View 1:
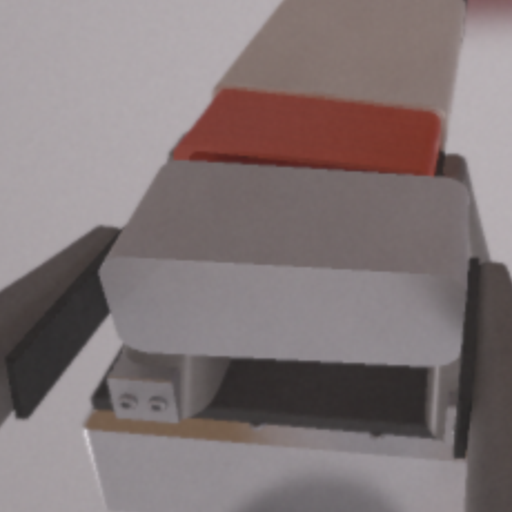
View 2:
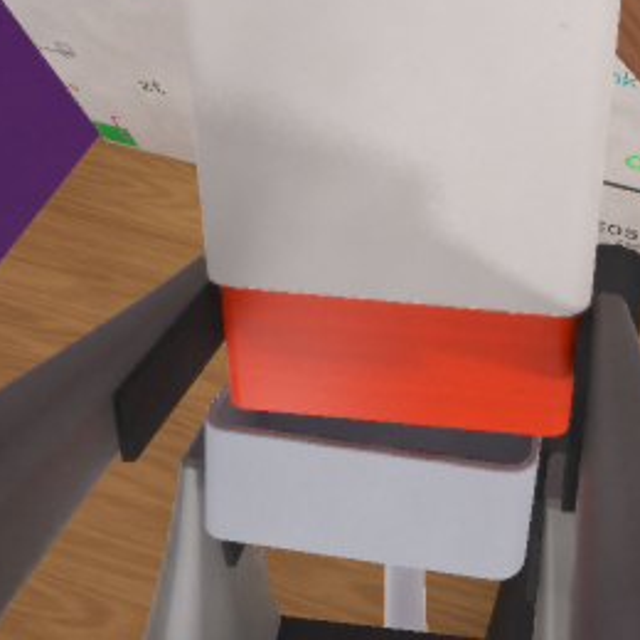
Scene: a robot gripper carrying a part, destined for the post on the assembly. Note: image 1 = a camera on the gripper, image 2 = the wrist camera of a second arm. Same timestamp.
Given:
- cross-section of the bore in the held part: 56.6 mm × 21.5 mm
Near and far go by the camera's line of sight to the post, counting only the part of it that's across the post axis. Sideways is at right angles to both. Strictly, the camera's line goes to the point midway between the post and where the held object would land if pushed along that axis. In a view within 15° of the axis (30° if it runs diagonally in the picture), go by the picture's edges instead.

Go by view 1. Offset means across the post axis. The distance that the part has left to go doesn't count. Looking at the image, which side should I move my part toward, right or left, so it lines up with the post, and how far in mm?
Left, 4 mm

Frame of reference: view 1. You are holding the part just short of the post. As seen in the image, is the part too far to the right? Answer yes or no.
Yes

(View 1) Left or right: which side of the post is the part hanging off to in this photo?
right

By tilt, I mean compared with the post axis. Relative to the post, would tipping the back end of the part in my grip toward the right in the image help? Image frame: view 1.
No

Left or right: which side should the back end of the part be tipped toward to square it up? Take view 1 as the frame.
Left

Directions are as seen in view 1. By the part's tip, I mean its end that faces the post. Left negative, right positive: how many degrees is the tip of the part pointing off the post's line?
-4°

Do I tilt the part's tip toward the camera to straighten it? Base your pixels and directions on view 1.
No.

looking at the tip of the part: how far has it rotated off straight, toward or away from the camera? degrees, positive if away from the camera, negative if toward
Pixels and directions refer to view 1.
-4°

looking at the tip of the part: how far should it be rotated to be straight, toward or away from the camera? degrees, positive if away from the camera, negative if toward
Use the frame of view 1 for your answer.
+4°

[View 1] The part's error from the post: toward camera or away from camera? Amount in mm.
Toward camera, 8 mm.
